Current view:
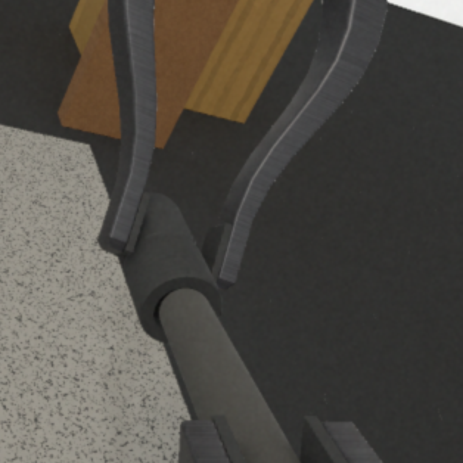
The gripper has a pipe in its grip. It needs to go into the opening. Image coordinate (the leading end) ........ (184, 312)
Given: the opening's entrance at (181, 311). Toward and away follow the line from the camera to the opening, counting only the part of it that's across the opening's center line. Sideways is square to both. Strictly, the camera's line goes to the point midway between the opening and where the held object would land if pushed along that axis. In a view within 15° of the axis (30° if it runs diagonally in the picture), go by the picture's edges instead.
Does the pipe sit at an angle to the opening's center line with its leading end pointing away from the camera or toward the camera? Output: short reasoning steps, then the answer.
If it were straight, the pipe would be seen about 40° from end-on
It's seen about 23° from end-on
Its back end leans 40 - 23 = 17° toward the camera, so its leading end points away from the camera
Answer: Away

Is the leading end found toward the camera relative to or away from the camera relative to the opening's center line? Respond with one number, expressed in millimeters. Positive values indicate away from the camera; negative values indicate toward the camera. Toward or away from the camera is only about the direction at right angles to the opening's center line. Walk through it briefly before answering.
Leading end at (184, 312), opening at (181, 311)
Gap along the axis ≈ 2.9 mm
Pushed straight in, it lands at (181, 304)
Its miss has a component of 5.8 px toward the camera
Scale that way ≈ 3.63 px/mm
Offset = 5.8 / 3.63 = 1.6 mm
Answer: -1.6
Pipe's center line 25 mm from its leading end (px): (207, 360)
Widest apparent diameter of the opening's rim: 57 px
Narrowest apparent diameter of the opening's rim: 44 px
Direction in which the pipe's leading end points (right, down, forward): [-0.01, -0.21, 0.98]
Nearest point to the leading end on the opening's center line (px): (184, 319)
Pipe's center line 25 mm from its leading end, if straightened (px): (218, 392)
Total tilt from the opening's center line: 17°
